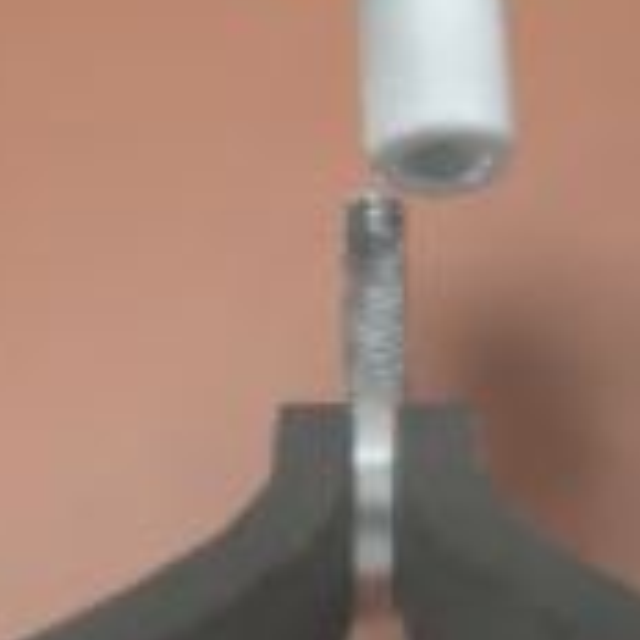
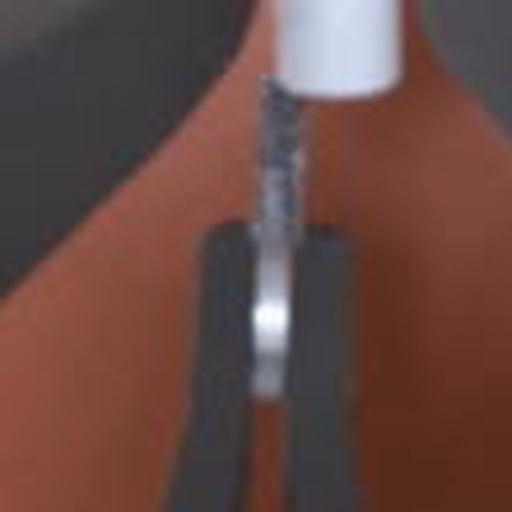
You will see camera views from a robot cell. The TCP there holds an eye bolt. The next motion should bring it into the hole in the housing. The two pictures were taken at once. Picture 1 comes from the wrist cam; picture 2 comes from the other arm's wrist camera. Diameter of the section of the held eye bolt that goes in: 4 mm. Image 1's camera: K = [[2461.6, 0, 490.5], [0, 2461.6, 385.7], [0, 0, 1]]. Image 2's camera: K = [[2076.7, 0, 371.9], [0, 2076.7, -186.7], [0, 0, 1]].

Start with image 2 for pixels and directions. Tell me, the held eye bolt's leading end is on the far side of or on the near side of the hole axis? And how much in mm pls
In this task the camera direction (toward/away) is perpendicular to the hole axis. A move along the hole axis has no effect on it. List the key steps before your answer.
Image 2: tip at (283, 69), hole at (338, 81)
Image 1: tip at (373, 206), hole at (442, 164)
Let g be the gap along the axis, d the offset away from image 2's camera, and s the offset to the right in image 2
s ≈ -4.2 mm
In image 2 it looks -1.0 mm out along the axis: 0.96 g - 0.27 d = -1.0
In image 1 it looks 2.3 mm out along the axis: 0.87 g + 0.49 d + 0.04 s = 2.3
Solving: g = 0.3 mm, d = 4.6 mm
So: 4.6 mm to the far side
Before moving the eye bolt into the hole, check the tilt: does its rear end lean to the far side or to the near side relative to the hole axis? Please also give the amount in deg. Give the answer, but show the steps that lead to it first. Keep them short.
Tip at (283, 69)
20 mm back along its center line: (274, 314)
If it were straight, that would be at (286, 315)
The difference has a component of 1.3 px to the far side
At about 4.8 px/mm, that's 1.3 / 4.8 = 0.3 mm
Its rear end leans asin(0.3 / 20) = 1° that way, so its tip points to the near side
So: 1 degree to the far side
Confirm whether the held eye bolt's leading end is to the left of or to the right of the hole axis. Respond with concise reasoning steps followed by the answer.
Tip at (283, 69), hole at (338, 81)
Gap along the axis ≈ 0.2 mm
Pushed straight in, it lands at (283, 66)
Its miss has a component of 54.7 px left
Scale that way ≈ 13.08 px/mm
Offset = 54.7 / 13.08 = 4.2 mm
So: left
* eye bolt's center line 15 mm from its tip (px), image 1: (375, 425)
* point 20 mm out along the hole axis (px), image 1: (465, 463)
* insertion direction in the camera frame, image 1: [-0.07, -0.91, 0.41]
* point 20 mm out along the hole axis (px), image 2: (340, 334)
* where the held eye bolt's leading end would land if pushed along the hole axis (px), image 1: (373, 202)
